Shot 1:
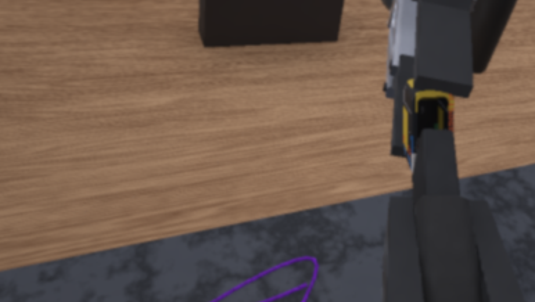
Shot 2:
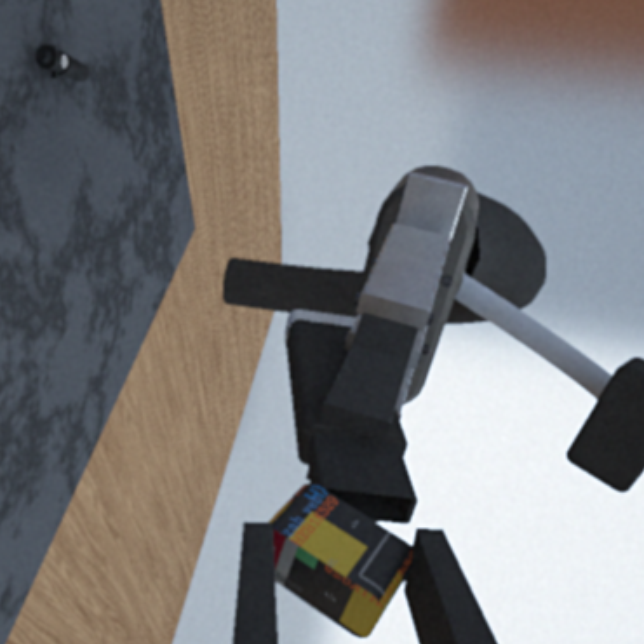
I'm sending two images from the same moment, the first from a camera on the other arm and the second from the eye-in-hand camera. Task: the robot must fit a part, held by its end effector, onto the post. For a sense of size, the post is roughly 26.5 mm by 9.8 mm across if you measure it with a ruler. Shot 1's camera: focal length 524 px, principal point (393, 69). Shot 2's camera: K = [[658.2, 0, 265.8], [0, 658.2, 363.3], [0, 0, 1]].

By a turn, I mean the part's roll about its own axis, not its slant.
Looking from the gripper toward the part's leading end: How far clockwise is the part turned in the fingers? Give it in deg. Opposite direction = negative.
+10
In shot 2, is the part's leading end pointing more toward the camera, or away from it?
away
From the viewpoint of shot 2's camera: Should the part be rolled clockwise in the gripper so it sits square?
no
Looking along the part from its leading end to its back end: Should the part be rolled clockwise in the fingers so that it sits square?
yes
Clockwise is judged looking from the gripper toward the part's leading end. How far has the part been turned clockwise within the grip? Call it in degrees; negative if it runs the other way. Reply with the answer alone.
+10
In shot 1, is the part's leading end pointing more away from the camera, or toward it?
toward
